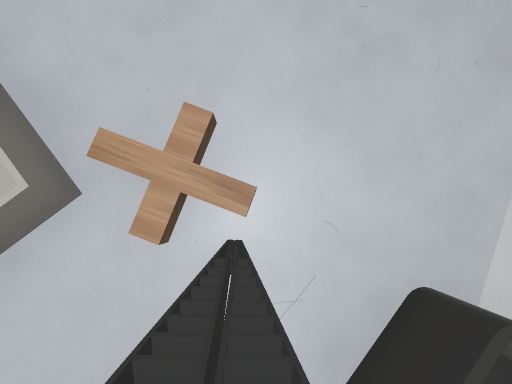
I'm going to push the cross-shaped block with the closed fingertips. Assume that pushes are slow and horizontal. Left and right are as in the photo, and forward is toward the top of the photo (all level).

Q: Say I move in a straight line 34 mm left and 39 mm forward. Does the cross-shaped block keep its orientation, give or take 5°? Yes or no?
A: Yes
